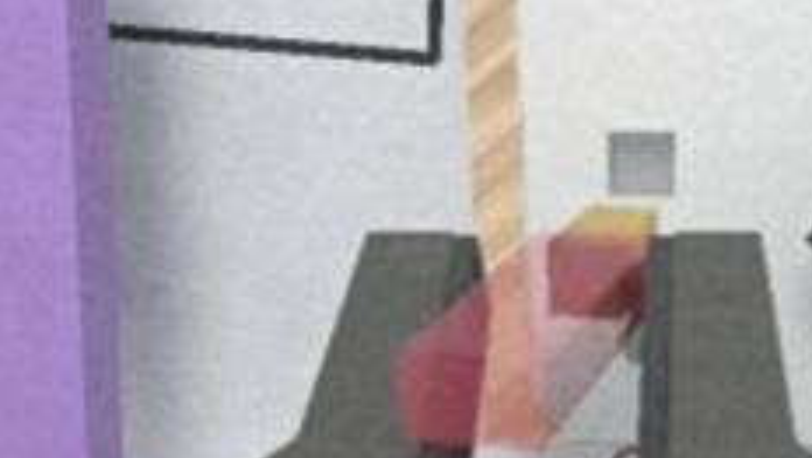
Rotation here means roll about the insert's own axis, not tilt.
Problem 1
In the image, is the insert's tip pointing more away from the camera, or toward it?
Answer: Away
